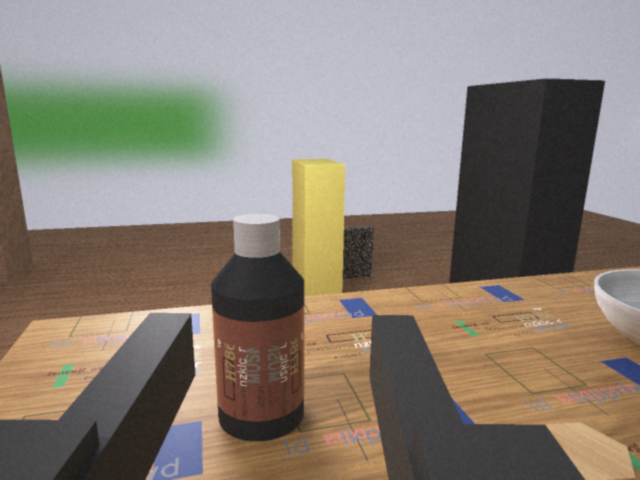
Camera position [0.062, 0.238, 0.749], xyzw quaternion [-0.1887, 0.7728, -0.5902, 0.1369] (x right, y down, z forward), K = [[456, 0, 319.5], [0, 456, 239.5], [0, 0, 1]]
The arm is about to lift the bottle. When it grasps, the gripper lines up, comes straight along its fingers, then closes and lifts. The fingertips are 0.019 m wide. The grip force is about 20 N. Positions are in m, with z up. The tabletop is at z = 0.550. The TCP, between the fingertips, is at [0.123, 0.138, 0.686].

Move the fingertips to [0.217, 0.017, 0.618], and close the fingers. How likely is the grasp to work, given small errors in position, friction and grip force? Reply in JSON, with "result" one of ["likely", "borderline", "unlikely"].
{"result": "unlikely"}
